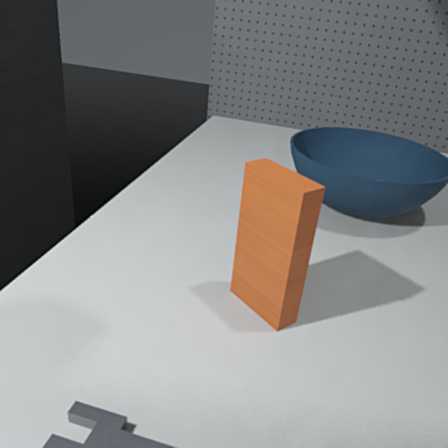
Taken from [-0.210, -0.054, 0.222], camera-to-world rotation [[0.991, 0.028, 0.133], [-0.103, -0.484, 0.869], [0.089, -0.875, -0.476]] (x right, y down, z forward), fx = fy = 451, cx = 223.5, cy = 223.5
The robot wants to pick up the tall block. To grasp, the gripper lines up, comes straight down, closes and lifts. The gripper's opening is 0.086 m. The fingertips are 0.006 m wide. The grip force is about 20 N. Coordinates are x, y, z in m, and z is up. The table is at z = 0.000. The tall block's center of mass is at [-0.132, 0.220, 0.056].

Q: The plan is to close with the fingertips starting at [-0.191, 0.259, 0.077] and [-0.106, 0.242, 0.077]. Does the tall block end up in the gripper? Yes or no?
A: No
